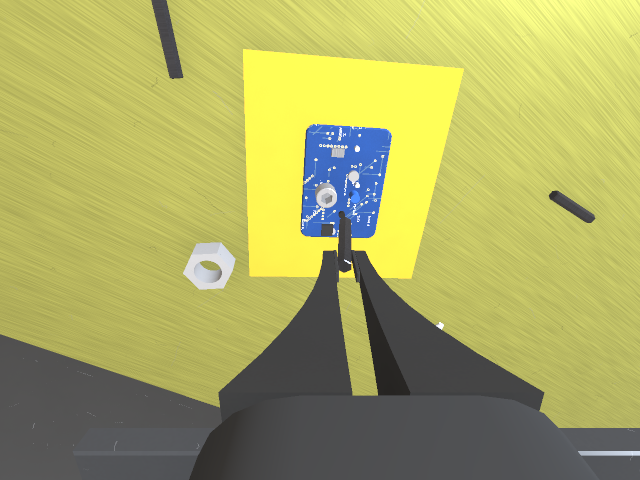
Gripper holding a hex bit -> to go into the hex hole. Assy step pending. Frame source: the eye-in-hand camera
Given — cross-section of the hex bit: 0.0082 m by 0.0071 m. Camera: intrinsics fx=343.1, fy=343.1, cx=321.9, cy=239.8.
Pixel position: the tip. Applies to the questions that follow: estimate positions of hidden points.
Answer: [345, 222]
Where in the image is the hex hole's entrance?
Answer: [326, 198]
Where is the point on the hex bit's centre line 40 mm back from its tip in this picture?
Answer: [344, 258]
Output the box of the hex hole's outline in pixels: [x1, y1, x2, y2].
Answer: [321, 192, 332, 203]
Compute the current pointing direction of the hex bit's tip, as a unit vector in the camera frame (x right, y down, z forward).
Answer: [0.07, -0.51, 0.86]
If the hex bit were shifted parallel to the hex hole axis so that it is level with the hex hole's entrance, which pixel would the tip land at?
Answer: [338, 201]
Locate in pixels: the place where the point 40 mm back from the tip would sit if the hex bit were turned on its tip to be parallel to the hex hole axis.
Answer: [356, 257]
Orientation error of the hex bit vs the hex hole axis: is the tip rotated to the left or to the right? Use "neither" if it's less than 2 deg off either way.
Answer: right
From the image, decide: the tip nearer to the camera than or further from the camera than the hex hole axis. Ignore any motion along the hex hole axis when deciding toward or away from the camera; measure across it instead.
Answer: further
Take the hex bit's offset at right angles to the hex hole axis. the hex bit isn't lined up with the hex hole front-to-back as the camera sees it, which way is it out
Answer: back, away from the camera
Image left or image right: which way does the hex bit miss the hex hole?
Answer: Image right
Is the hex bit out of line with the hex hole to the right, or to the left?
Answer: right
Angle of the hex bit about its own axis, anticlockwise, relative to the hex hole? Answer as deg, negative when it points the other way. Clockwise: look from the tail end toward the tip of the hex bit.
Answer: 4.7
